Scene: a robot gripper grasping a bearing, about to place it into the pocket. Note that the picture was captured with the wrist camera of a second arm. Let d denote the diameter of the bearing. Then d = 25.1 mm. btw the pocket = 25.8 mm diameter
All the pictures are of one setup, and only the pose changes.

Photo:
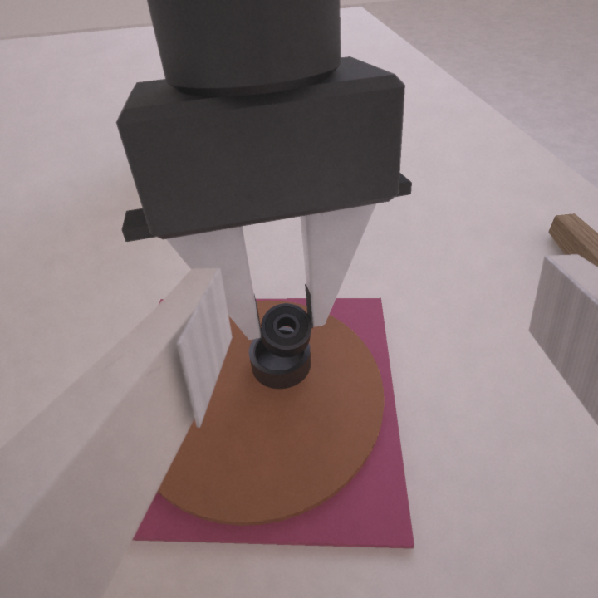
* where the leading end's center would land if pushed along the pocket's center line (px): [286, 342]
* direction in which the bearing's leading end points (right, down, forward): [-0.04, 0.47, 0.88]

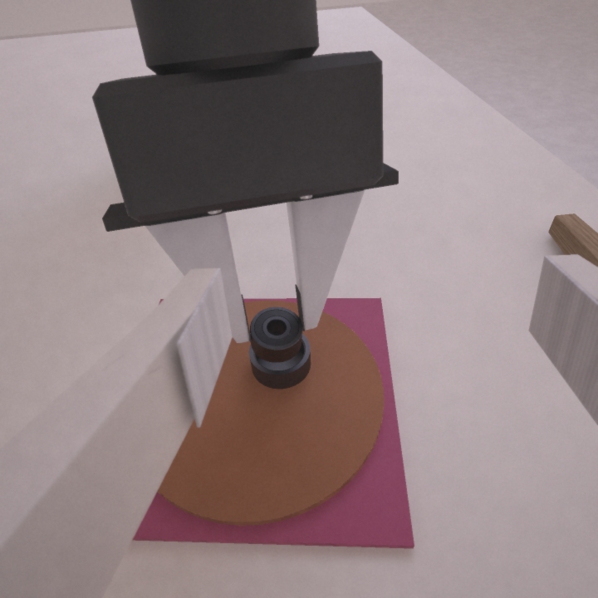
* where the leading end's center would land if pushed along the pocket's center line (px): [278, 355]
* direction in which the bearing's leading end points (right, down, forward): [-0.06, 0.63, 0.77]

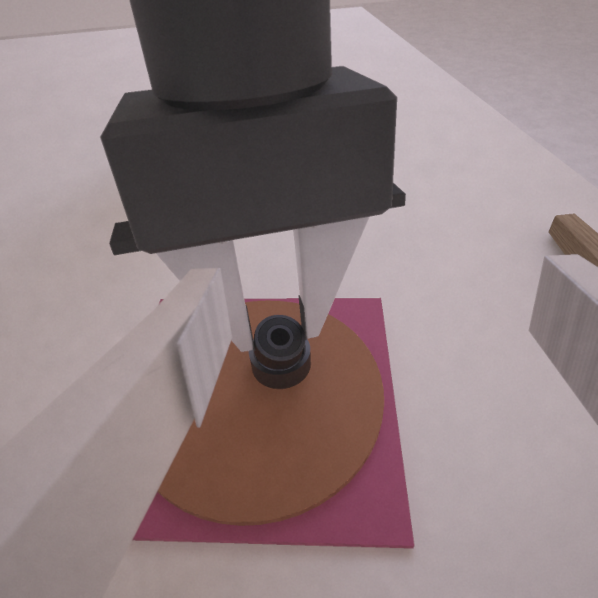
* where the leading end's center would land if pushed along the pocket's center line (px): [278, 352]
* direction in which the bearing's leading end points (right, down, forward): [-0.13, 0.52, 0.84]
